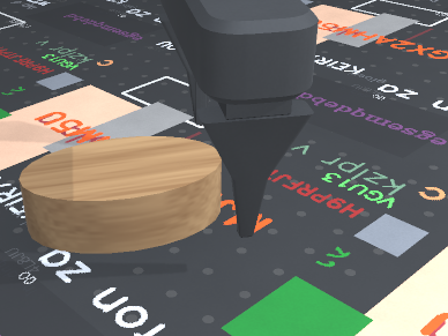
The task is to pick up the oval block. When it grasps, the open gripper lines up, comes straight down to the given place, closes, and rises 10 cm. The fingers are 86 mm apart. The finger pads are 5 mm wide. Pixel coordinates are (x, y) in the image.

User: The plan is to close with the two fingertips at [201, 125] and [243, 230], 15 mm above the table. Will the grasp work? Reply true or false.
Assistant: false
